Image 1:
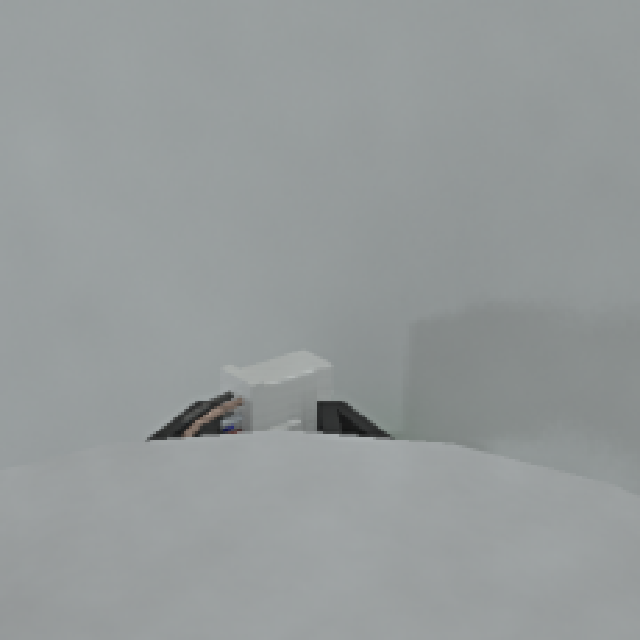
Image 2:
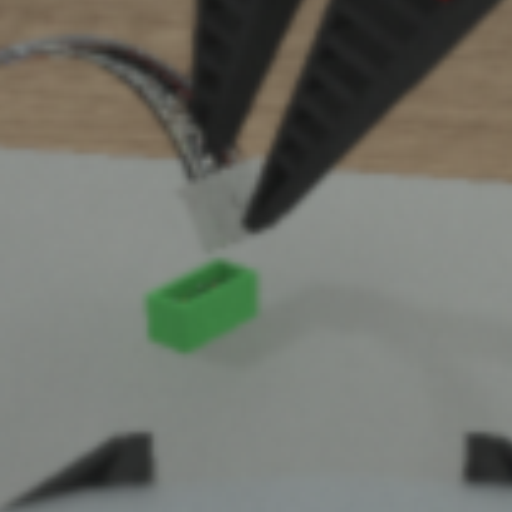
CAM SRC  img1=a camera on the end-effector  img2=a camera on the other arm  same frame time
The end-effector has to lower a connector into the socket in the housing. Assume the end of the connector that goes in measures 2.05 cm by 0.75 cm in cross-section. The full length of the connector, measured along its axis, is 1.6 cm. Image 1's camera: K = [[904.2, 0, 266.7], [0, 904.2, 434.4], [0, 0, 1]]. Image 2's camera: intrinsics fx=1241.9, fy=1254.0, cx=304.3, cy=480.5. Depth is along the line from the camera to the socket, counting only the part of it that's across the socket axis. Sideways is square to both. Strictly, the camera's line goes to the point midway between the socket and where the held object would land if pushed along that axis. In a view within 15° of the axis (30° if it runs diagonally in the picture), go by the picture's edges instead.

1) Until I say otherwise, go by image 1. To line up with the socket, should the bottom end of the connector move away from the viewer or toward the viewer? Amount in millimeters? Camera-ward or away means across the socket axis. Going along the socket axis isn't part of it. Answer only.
15.8 mm away

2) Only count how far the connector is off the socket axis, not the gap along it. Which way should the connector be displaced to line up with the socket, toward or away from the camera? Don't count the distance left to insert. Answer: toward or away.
away

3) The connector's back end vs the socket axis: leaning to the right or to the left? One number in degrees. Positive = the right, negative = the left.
-25

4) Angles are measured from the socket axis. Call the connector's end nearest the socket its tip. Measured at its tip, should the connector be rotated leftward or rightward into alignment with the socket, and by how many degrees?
Leftward, 25°

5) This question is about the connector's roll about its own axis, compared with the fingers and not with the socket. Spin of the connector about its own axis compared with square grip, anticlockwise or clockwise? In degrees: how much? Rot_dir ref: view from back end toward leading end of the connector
1° clockwise
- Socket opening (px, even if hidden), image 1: (349, 527)
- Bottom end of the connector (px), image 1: (316, 414)
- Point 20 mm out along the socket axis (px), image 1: (305, 595)
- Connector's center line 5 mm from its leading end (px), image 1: (291, 423)
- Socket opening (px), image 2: (202, 282)
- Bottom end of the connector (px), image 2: (243, 237)
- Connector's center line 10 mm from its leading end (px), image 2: (227, 196)
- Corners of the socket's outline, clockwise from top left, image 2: (156, 294), (220, 262), (246, 272), (183, 304)
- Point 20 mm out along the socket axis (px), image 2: (199, 194)
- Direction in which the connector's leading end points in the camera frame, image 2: [0.36, 0.90, 0.25]
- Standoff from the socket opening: 1.9 mm
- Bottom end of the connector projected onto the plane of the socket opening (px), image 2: (244, 245)
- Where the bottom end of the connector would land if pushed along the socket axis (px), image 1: (320, 409)

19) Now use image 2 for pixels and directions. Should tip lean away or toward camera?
away

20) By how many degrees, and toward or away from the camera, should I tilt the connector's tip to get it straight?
20 degrees, away from the camera.
